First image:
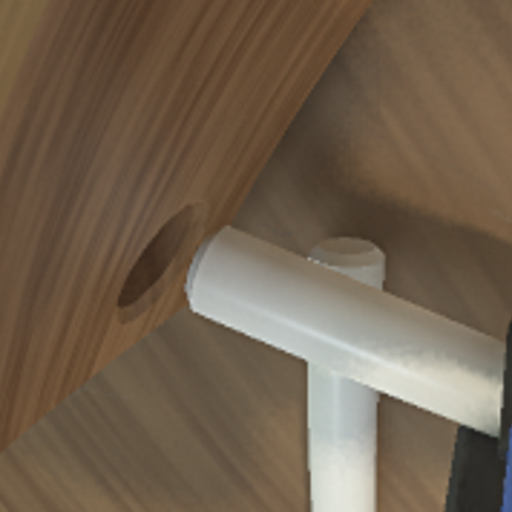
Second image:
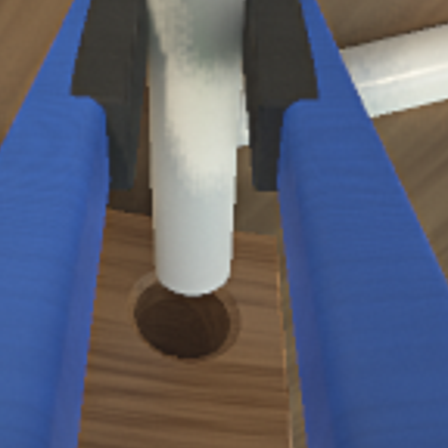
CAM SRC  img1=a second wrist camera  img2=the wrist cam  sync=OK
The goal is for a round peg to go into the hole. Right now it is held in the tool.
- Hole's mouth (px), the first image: [163, 262]
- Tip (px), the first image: [201, 264]
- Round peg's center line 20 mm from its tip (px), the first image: [329, 319]
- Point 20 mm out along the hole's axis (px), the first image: [280, 352]
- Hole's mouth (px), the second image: [184, 312]
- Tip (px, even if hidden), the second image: [192, 272]
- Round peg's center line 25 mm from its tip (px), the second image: [193, 162]
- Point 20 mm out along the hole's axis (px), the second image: [214, 241]
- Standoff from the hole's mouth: 3.1 mm
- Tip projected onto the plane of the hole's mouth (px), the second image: [188, 282]
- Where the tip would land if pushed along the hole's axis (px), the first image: [185, 251]
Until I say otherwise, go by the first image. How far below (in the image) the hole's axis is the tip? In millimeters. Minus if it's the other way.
-3.0
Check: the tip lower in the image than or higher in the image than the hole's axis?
Higher
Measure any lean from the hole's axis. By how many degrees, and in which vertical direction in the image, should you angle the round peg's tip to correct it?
13° up
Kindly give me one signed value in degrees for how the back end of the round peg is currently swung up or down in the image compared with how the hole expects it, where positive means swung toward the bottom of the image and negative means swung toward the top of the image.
-13°
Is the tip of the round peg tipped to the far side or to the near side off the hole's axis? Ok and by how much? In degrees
3° to the far side
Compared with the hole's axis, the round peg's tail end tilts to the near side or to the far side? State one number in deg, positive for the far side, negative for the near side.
-3
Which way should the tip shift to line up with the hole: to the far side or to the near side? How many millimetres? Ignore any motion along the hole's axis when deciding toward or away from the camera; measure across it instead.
5.8 mm to the near side
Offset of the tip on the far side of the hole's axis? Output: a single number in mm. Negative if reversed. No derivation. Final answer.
5.8
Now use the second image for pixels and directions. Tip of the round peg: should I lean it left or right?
Left.
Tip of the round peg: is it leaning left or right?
Right.
